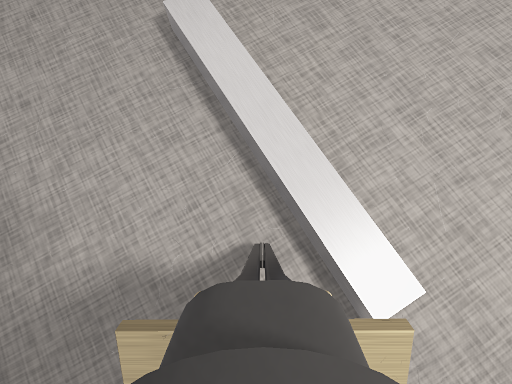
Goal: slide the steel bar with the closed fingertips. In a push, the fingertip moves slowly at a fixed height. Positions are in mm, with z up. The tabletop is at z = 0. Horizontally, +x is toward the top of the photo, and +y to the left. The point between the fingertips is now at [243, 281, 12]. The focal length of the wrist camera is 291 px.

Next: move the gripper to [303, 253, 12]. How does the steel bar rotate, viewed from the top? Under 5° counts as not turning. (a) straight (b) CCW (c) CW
b
